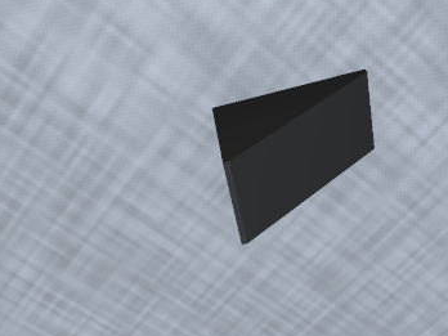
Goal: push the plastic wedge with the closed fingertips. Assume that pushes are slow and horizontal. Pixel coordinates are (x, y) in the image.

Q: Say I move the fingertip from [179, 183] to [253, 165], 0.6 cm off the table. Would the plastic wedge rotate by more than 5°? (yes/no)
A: yes
